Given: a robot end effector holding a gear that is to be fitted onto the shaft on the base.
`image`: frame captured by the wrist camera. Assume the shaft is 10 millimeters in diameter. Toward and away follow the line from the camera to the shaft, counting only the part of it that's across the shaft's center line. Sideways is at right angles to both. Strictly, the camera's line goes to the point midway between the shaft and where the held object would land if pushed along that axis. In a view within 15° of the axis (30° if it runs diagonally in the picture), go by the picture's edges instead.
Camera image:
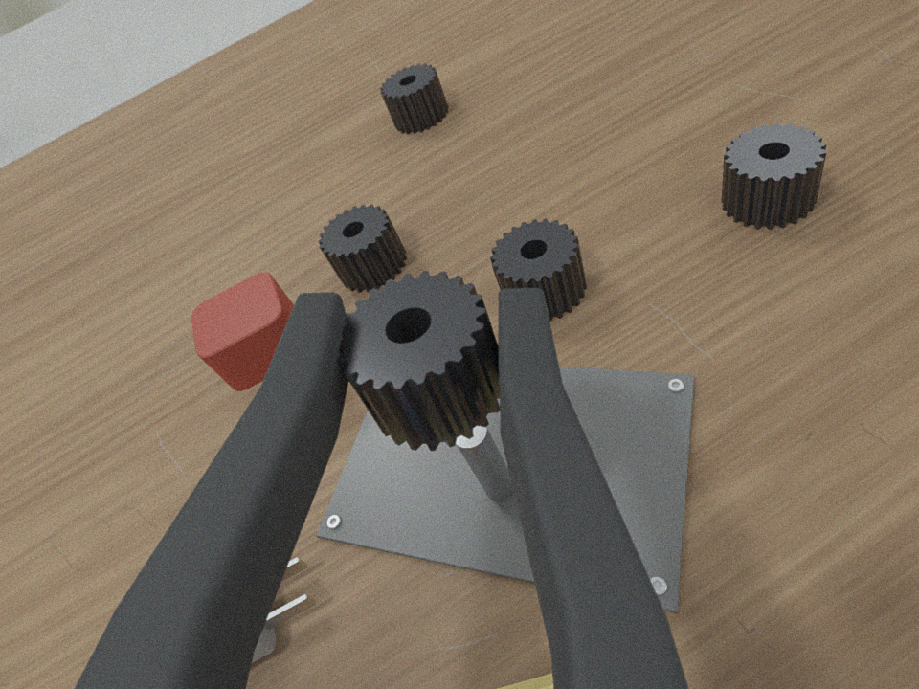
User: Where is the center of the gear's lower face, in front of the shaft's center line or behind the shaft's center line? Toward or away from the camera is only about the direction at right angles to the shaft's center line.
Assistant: in front
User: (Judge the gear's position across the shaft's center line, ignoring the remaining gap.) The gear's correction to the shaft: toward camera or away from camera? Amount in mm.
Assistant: Away from camera, 3.1 mm.
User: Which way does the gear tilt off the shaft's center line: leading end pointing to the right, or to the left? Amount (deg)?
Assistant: 3° left
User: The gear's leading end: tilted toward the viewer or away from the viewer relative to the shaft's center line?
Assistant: toward
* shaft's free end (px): [469, 431]
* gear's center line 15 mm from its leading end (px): [420, 350]
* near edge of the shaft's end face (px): [476, 445]
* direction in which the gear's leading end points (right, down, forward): [0.26, 0.65, 0.72]
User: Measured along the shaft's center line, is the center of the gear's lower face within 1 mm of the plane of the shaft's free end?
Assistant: no
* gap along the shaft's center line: 26.8 mm
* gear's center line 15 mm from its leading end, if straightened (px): [418, 353]
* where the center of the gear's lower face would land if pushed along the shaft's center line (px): [469, 442]
